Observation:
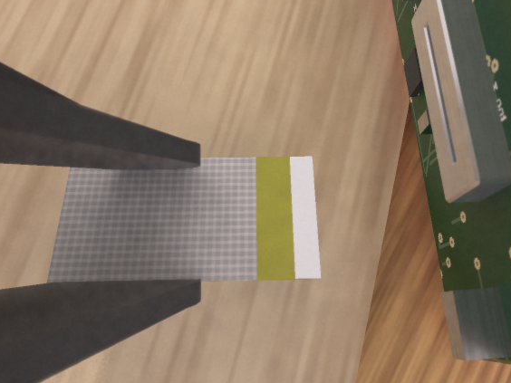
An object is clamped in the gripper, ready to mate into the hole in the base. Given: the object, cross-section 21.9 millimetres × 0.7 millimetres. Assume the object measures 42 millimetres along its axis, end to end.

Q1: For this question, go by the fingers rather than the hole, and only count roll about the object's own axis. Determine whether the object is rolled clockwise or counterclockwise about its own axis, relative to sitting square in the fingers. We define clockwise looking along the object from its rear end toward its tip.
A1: counterclockwise
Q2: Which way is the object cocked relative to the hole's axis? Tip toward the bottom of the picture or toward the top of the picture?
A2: down
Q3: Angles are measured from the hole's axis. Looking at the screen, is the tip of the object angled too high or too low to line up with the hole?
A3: Too low
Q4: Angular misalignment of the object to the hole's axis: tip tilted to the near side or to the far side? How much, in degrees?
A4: near side, 1°
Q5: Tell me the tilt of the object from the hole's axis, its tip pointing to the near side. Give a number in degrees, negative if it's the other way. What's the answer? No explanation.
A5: 1
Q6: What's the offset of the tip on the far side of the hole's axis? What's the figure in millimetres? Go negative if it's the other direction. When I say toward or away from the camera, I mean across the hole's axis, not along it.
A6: 10.1
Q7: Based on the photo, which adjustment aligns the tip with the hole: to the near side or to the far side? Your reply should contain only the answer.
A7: near side
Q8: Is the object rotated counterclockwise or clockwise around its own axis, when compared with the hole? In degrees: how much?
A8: counterclockwise, 10°
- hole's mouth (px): (439, 90)
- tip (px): (316, 214)
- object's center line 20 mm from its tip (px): (196, 215)
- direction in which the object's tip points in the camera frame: [1.00, -0.01, 0.04]
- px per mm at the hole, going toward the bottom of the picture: 6.8
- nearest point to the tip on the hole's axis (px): (318, 96)
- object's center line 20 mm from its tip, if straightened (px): (196, 221)
